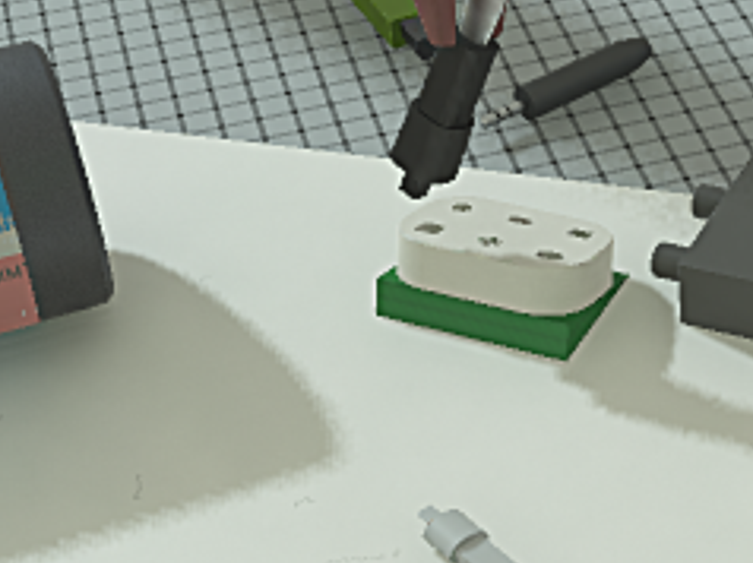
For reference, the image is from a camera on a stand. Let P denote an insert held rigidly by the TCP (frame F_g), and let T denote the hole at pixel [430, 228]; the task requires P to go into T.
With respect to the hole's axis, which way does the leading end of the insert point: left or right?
left
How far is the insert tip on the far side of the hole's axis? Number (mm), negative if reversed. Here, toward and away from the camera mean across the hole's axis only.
-7.4
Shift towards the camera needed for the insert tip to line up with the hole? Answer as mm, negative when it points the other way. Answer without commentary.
-7.4
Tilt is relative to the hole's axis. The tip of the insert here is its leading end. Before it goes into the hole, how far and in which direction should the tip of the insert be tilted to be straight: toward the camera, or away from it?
10° toward the camera
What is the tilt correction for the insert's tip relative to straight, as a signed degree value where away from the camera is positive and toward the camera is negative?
-10°
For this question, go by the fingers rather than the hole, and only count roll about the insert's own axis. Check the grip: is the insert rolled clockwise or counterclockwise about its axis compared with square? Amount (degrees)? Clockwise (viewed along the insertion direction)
Can't tell exactly from this view: somewhere between 15° clockwise and 46° counterclockwise. I'd look again from closer, or from another side.
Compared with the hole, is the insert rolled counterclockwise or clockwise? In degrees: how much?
Hard to tell from this view: probably between 49° clockwise and 12° counterclockwise. I'd look again from closer, or from another side.
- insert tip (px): (412, 192)
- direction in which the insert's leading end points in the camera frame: [-0.37, 0.79, 0.48]
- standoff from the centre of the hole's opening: 12.0 mm
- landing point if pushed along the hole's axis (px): (412, 239)
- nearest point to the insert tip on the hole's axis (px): (431, 181)
